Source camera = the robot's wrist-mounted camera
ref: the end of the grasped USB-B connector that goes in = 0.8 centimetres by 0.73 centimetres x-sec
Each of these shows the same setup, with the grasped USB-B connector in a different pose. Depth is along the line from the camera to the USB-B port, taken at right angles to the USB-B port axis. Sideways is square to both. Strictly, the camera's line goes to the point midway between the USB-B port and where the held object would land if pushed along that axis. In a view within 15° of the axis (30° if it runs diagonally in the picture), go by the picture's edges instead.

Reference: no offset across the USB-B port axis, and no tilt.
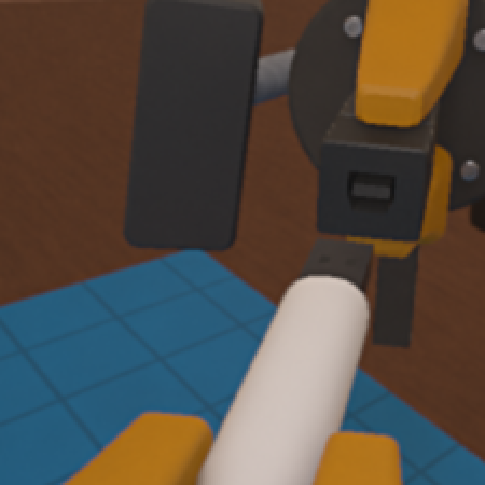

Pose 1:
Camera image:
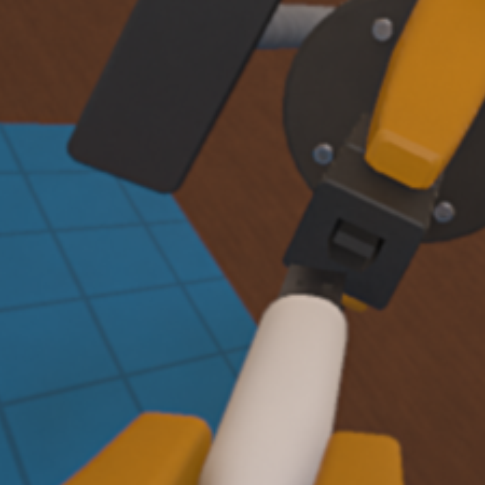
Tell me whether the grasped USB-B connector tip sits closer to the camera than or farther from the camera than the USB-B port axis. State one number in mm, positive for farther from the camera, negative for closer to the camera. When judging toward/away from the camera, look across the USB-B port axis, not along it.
2

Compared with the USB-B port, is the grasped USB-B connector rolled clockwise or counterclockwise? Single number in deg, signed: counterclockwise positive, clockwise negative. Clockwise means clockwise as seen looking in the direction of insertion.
14

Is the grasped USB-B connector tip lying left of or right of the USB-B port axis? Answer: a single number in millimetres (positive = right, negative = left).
-2

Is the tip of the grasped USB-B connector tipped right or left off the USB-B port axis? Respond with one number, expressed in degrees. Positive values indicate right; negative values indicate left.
-5
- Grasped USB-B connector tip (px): (314, 291)
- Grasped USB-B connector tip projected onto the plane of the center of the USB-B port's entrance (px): (334, 251)

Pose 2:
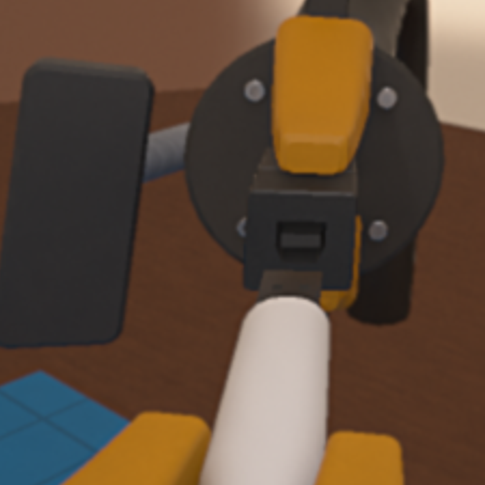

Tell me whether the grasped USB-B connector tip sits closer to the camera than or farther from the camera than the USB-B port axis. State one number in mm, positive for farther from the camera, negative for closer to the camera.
0

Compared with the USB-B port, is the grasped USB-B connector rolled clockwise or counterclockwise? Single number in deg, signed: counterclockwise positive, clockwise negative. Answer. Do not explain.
0

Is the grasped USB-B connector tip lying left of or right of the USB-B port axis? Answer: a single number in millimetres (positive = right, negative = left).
0

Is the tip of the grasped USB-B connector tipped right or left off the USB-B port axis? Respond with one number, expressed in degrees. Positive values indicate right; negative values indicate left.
0
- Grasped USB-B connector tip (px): (292, 294)
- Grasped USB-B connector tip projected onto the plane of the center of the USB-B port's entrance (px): (299, 242)

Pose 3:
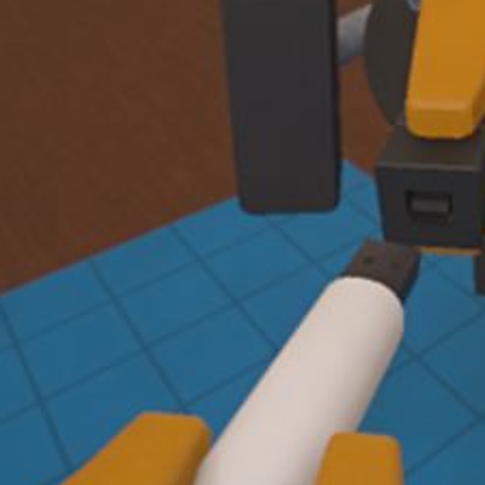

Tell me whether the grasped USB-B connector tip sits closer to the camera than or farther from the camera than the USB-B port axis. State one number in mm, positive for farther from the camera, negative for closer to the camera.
-7

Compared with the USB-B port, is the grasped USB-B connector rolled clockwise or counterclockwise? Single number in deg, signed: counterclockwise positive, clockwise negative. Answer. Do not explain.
-8

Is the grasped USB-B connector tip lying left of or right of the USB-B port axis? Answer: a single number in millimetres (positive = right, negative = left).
-2

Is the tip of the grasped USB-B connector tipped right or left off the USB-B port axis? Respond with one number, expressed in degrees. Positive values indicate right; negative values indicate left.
6
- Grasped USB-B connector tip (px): (392, 265)
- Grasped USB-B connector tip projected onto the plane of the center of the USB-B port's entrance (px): (427, 172)

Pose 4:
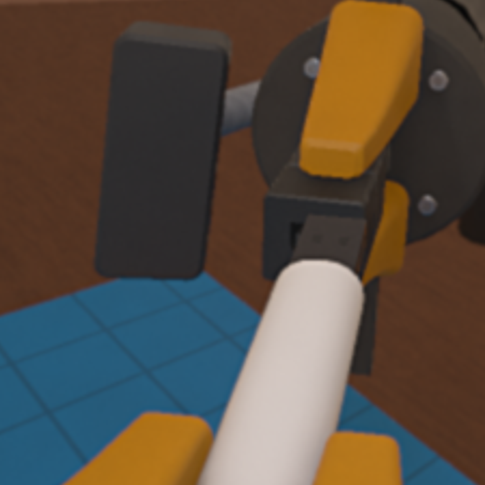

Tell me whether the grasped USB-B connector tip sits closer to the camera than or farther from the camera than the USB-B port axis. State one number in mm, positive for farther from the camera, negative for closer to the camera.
-19

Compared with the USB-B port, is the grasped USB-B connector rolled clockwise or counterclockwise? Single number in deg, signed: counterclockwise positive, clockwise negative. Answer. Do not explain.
0

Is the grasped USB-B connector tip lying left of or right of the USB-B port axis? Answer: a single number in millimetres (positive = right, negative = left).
3

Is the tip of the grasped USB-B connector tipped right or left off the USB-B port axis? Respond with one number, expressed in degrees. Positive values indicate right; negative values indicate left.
-4
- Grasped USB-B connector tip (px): (337, 238)
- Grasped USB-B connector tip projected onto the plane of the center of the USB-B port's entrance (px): (368, 163)

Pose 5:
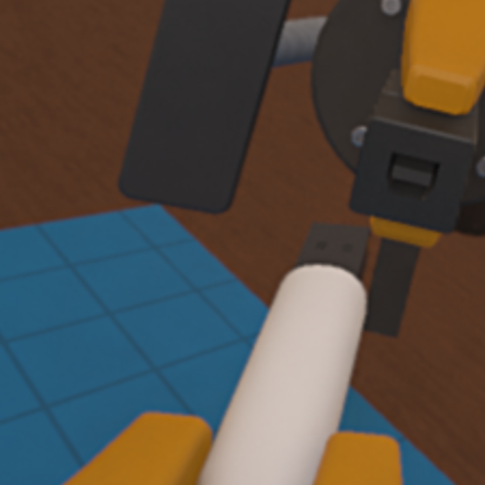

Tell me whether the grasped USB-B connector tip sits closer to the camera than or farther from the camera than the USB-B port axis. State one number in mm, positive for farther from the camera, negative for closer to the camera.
4

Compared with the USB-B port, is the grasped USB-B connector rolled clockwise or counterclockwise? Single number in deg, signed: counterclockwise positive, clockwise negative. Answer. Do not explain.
8

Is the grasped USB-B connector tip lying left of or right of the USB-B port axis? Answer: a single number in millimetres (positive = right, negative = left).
-7

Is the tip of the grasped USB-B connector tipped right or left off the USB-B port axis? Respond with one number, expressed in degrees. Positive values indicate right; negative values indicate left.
-2
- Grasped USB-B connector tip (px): (341, 246)
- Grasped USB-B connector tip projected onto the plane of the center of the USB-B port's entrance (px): (364, 186)
